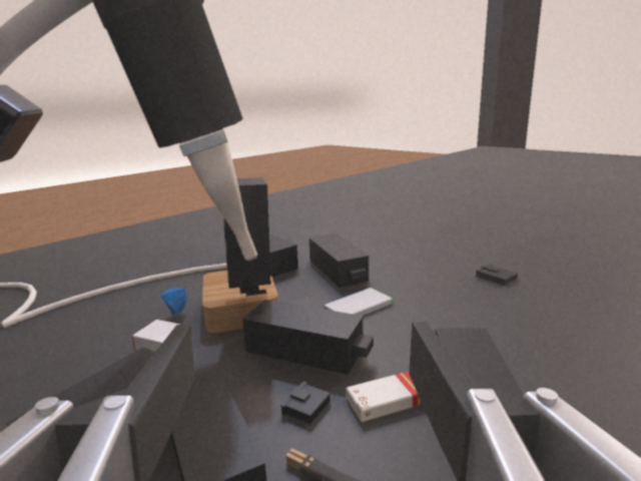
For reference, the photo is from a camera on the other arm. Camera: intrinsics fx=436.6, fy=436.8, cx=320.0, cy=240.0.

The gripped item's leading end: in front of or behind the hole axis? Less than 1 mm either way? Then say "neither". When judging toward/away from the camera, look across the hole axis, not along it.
In front
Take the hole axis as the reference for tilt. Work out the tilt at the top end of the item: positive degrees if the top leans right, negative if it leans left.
+2.2°
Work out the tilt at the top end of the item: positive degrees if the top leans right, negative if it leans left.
+2.2°
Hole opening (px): [256, 292]
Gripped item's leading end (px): [249, 291]
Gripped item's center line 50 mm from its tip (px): [245, 216]
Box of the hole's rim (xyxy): [245, 288, 267, 296]
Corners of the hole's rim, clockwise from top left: [245, 291], [266, 288], [267, 293], [246, 296]
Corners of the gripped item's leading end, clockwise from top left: [239, 290], [257, 288], [258, 292], [240, 294]
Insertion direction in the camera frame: [0.04, 0.95, 0.32]
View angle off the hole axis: 65.1°
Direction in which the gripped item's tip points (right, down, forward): [0.00, 0.95, 0.32]
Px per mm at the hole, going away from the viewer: 0.6
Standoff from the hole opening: 4.0 mm
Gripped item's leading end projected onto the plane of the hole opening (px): [249, 297]
